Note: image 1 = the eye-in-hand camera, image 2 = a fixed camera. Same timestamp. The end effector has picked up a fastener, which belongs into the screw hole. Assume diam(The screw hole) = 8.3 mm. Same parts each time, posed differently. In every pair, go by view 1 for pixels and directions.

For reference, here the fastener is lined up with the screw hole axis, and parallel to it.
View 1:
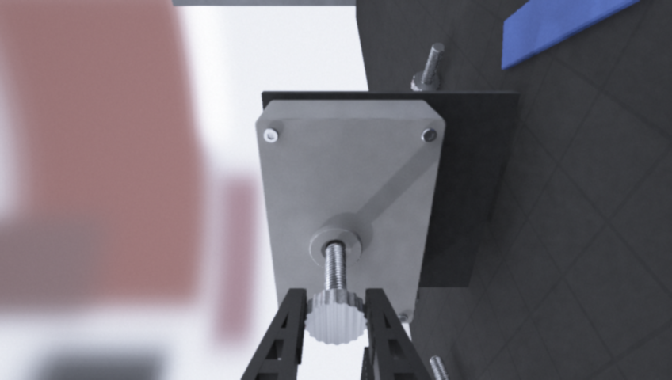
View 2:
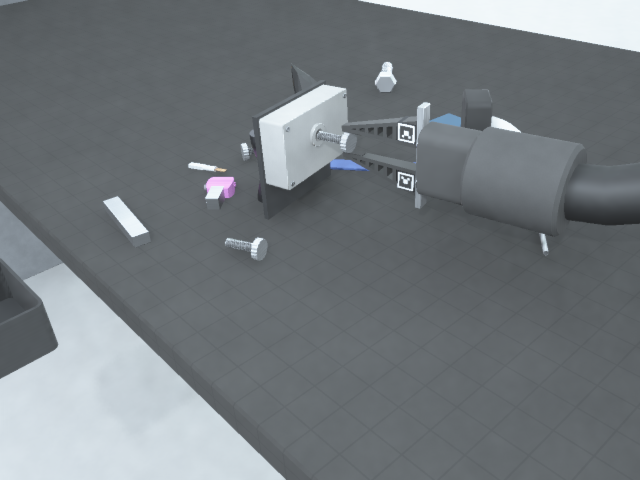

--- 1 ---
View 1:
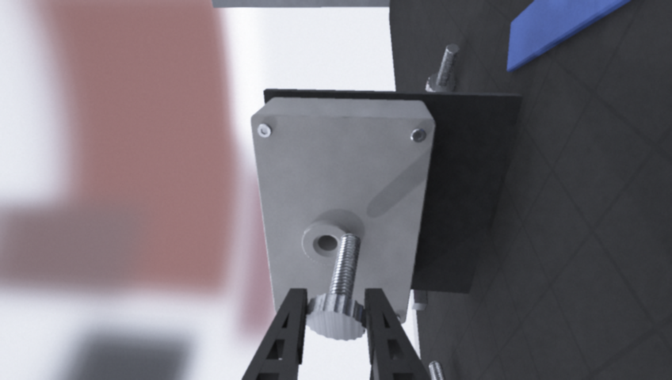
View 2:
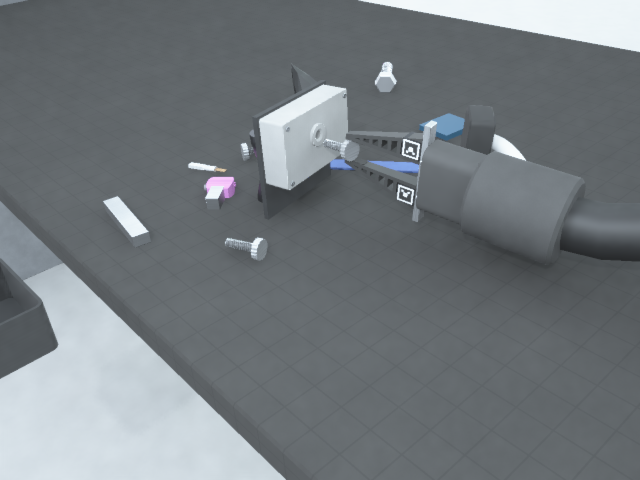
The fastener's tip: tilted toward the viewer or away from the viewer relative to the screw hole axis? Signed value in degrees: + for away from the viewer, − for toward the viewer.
-14
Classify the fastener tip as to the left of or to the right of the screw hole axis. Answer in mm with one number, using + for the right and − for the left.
9.0
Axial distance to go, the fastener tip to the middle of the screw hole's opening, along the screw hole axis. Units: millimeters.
2.9 mm
